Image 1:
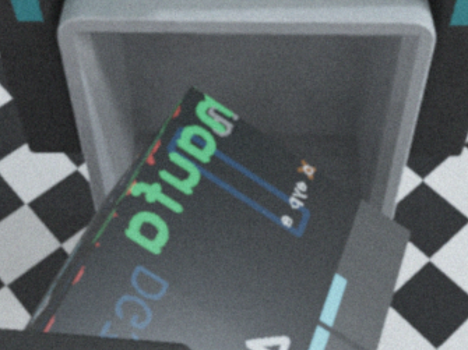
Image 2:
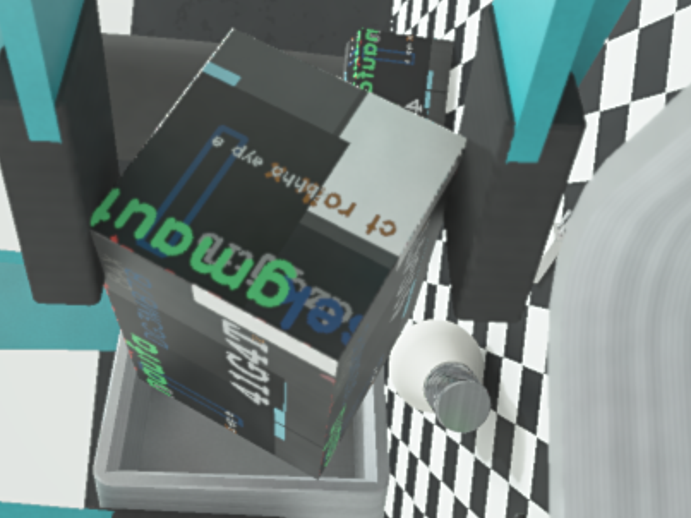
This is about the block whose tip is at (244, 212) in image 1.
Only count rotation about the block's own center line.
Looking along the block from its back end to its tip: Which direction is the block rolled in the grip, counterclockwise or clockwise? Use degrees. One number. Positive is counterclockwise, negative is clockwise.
-28
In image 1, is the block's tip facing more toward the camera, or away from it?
away
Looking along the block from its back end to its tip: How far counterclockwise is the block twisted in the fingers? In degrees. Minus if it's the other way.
-28
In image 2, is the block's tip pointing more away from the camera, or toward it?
away
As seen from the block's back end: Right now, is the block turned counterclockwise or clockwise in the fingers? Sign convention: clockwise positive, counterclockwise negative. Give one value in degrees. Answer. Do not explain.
28
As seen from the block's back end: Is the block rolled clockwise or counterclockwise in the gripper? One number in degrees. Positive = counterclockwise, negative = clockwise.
-28
